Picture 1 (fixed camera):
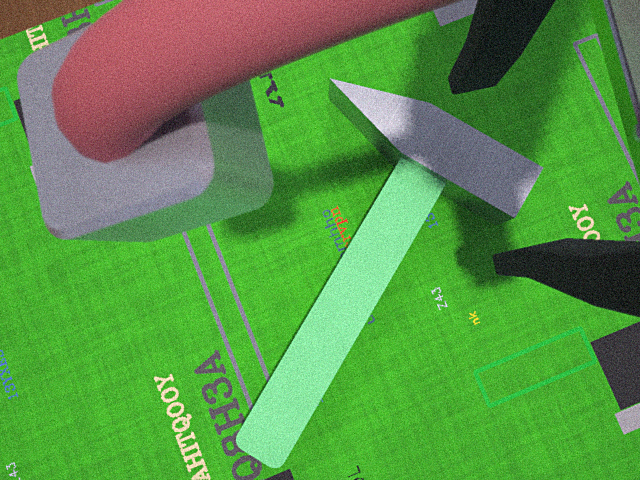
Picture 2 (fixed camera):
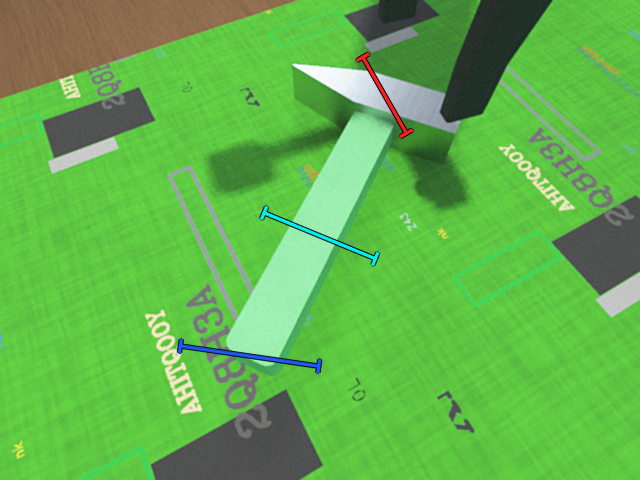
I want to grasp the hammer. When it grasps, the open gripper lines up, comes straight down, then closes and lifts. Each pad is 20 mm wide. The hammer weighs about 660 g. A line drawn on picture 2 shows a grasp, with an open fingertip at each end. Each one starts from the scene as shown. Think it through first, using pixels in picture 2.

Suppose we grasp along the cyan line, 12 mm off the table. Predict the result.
Open fingertips: (264, 212) and (375, 258)
Way in: clear.
The fingers overlap it by 10 mm from their tips.
Width at the pads: 26 mm
Once gripped, the pads press on it head-on.
Weight: about 660 g
Center of mass: (382, 120), 93 mm horizontally from the middle of where it's gripped
That's more twist than the pads can resist.
Answer: It swings in the fingers, since they grip too far from its center of mass.

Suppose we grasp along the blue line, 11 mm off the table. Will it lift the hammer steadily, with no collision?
Open fingertips: (180, 346) and (318, 366)
Way in: clear.
The fingers overlap it by 11 mm from their tips.
Width at the pads: 27 mm
Once gripped, the pads press on it about 10° from head-on.
Weight: about 660 g
Center of mass: (382, 120), 165 mm horizontally from the middle of where it's gripped
That's more twist than the pads can resist.
Answer: No
